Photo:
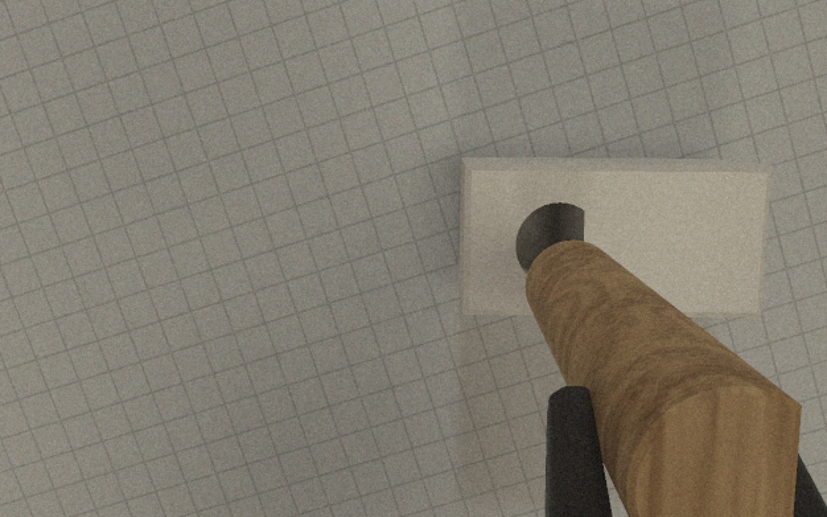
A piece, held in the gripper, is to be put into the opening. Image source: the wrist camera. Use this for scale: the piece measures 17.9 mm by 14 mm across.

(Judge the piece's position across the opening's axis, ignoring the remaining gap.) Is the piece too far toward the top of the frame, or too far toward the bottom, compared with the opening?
Too far toward the bottom
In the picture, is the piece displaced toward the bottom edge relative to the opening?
Yes
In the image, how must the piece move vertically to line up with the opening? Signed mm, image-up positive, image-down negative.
+5 mm
